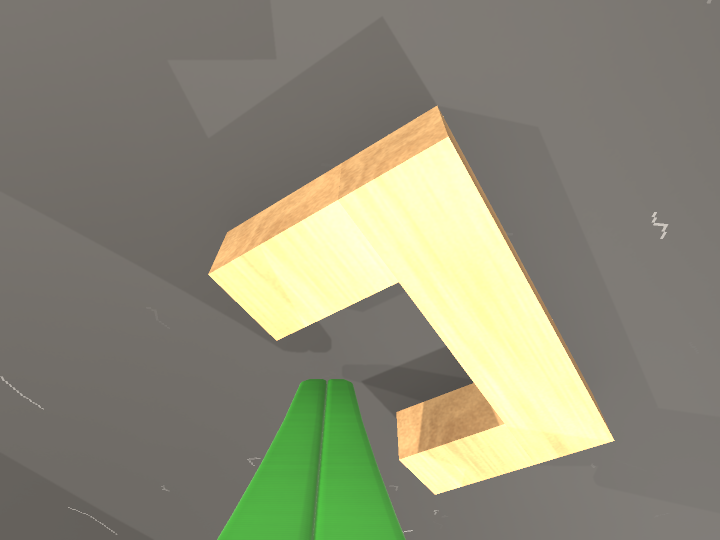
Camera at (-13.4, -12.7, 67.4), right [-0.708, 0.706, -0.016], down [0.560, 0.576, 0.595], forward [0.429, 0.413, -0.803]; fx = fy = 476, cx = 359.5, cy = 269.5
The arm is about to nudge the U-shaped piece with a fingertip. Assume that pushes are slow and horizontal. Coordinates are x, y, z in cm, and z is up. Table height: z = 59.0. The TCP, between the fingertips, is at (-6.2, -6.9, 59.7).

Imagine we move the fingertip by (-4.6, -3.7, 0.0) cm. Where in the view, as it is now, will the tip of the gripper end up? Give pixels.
(352, 161)

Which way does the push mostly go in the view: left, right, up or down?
up

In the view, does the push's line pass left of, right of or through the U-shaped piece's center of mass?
Left of it

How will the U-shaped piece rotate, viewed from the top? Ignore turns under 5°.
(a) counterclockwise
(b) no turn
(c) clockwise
c

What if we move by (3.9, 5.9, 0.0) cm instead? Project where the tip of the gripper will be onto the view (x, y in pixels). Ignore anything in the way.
(377, 521)

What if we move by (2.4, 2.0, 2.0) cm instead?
(314, 529)

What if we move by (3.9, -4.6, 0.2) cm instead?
(72, 376)

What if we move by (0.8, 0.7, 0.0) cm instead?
(325, 412)

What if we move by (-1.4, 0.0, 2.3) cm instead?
(369, 444)
